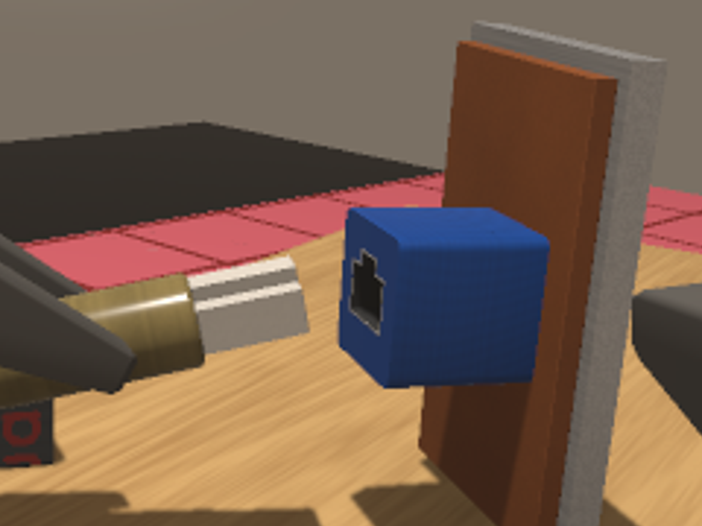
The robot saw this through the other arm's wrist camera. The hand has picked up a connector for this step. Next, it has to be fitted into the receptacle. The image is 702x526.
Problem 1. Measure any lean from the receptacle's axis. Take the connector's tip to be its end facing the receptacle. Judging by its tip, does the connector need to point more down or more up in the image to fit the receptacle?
down

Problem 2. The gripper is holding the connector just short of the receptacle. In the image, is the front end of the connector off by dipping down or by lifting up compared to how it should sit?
up

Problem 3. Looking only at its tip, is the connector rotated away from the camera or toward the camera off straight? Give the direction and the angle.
Toward the camera, 11°

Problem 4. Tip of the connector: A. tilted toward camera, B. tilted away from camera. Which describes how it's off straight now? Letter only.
A

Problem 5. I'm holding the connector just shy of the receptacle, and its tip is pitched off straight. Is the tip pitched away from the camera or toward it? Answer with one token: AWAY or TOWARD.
TOWARD
